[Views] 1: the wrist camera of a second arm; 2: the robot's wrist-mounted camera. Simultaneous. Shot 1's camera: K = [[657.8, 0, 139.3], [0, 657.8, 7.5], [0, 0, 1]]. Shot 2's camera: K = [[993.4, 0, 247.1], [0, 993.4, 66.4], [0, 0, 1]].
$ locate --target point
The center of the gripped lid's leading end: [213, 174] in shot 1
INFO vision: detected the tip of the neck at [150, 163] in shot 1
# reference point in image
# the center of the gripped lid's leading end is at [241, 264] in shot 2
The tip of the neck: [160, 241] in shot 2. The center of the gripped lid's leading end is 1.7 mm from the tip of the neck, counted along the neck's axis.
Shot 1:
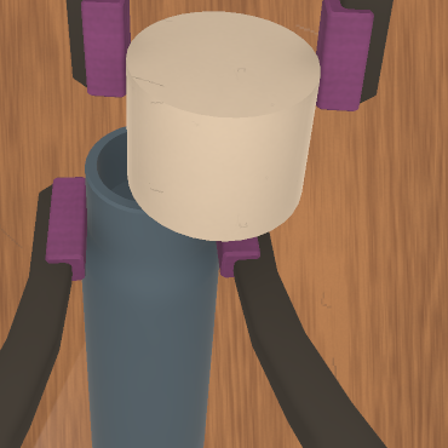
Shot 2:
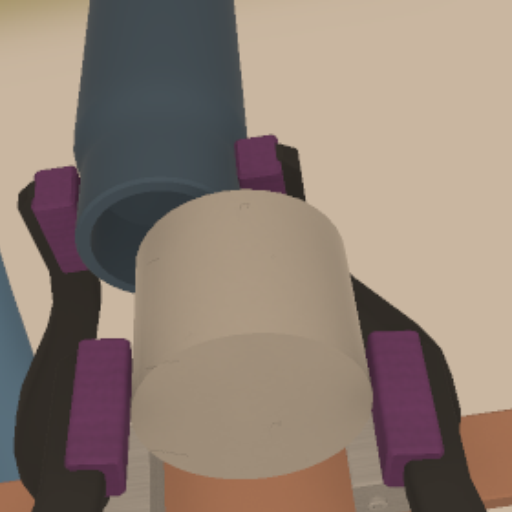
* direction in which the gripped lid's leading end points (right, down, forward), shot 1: [0.00, 0.88, 0.48]
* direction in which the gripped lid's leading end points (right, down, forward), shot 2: [-0.06, -0.59, 0.80]

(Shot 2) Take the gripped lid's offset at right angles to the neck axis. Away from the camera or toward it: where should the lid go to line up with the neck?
Toward it

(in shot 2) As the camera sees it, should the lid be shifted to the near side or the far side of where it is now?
the near side
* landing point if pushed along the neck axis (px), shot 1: [213, 182]
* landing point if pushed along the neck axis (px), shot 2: [240, 255]
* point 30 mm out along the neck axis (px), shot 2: [158, 444]
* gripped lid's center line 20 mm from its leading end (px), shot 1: [221, 72]
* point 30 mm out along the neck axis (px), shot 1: [152, 8]
